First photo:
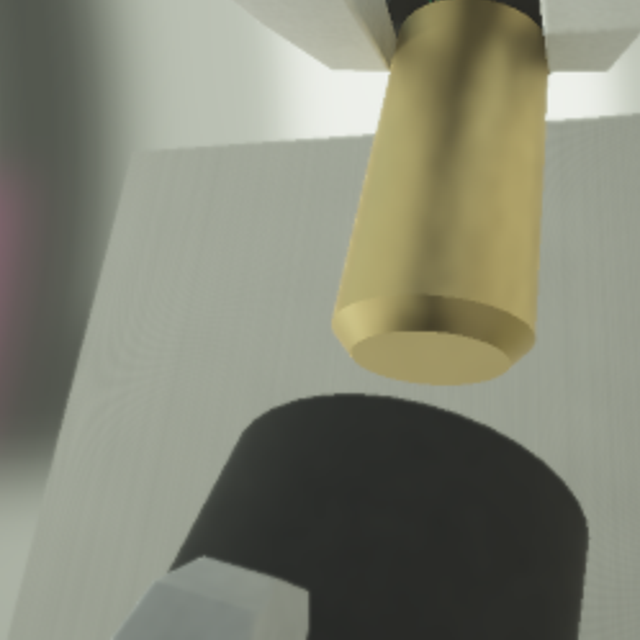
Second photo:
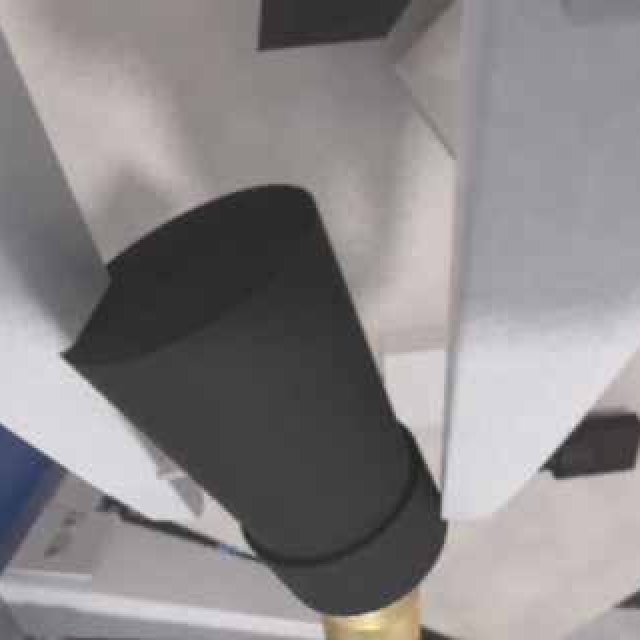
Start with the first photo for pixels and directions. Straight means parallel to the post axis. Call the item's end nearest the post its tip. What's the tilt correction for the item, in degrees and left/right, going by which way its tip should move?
10° left

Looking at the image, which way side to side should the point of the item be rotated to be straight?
Left

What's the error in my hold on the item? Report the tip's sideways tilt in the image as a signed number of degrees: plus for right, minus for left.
10°

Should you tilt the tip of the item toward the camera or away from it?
toward

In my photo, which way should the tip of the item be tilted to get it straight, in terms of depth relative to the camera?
Toward the camera

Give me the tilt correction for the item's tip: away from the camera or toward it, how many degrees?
Toward the camera, 16°
